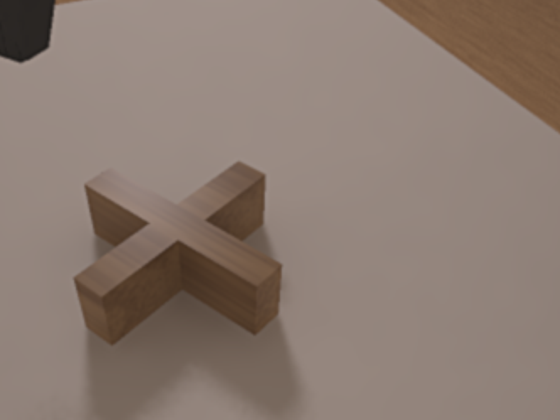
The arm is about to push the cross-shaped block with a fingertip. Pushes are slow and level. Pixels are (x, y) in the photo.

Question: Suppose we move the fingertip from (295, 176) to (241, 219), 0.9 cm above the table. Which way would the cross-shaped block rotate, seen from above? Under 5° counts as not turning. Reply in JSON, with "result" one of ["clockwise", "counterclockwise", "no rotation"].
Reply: {"result": "no rotation"}
